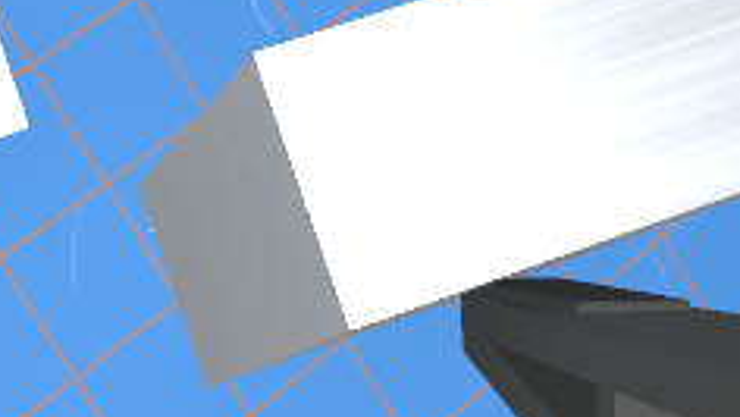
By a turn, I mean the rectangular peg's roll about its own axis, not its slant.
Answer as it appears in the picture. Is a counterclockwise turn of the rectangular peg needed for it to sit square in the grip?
no

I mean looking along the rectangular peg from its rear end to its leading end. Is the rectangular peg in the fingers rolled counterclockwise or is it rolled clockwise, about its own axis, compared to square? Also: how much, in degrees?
18° counterclockwise
